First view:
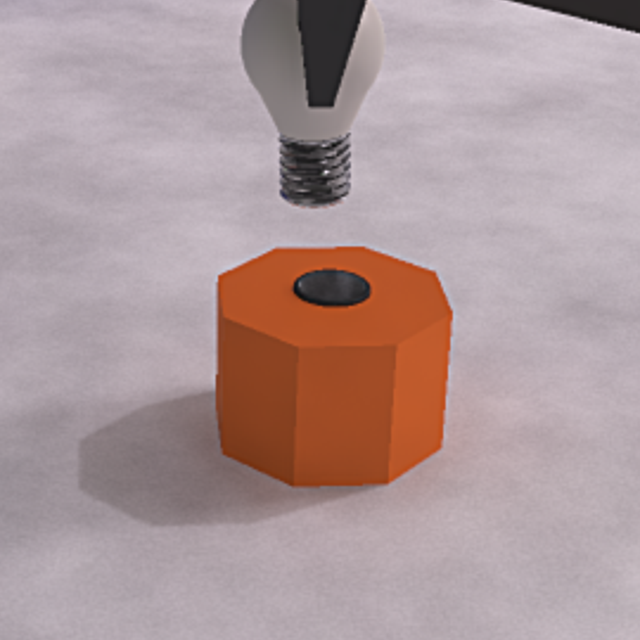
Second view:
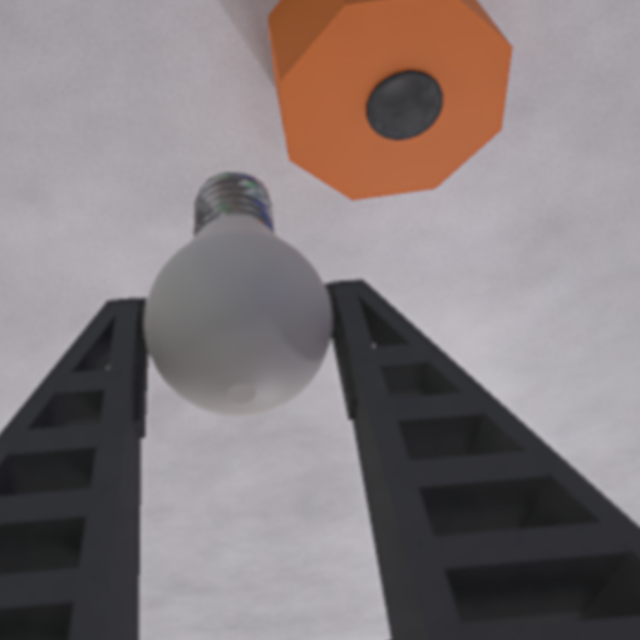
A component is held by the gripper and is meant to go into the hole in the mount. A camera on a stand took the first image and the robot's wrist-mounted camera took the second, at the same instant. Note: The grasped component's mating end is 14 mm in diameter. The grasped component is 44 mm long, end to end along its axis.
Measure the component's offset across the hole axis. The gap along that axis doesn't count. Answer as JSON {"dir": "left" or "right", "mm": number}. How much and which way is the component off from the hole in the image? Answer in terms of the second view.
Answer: {"dir": "left", "mm": 37.4}
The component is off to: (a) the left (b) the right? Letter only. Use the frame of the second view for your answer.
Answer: a
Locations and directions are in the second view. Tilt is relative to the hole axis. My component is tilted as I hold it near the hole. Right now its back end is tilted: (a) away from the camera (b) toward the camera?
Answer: b
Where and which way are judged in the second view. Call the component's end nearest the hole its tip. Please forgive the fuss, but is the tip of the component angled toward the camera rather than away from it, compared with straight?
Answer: No
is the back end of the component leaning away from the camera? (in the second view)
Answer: no
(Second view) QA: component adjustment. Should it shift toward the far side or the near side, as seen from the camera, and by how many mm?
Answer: Far side, 16.2 mm
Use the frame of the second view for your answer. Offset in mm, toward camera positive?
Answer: 16.2 mm
